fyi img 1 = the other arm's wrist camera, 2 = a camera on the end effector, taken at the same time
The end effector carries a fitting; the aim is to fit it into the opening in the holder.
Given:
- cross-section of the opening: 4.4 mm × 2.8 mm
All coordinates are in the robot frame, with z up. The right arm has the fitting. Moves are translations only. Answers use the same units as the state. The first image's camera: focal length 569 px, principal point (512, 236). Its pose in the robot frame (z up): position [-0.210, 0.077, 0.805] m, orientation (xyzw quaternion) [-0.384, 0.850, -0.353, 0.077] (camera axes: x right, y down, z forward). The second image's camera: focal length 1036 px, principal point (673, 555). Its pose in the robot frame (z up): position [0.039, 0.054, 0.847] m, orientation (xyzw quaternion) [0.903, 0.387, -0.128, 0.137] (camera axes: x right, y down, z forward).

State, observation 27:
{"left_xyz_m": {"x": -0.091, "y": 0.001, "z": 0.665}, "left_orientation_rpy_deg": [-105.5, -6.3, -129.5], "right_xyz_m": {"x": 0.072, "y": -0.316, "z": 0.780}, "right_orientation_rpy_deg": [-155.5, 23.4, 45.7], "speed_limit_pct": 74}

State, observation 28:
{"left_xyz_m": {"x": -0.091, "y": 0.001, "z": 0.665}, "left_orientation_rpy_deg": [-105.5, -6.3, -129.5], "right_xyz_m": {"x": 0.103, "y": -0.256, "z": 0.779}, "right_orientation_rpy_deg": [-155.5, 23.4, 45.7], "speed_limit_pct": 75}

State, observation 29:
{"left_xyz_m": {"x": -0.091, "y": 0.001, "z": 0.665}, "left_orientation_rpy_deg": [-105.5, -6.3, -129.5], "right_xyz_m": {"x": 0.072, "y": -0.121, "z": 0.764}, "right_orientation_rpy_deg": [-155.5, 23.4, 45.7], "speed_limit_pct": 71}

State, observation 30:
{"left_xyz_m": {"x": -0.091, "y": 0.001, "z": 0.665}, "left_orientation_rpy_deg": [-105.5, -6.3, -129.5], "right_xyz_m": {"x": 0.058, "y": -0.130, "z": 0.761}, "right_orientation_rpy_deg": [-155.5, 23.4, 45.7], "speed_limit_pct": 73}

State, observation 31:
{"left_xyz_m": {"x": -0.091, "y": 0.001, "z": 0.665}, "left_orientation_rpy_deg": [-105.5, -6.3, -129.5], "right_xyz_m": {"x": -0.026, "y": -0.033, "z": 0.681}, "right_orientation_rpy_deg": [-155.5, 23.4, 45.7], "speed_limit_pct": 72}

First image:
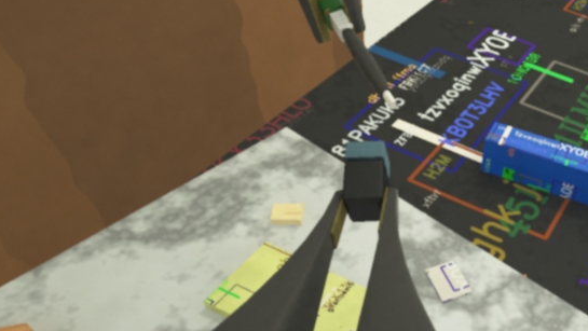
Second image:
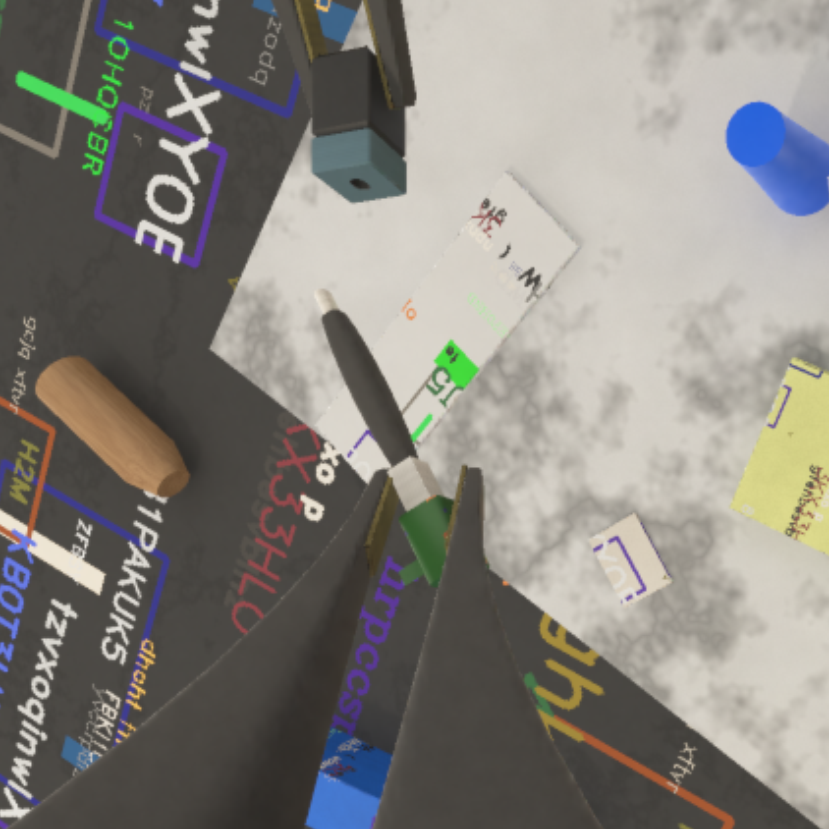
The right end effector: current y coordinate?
-0.033
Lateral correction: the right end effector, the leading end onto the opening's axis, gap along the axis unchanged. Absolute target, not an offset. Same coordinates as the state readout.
{"x": -0.021, "y": -0.027, "z": 0.680}
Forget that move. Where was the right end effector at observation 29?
{"x": 0.072, "y": -0.121, "z": 0.764}
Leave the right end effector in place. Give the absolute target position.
{"x": -0.026, "y": -0.033, "z": 0.681}
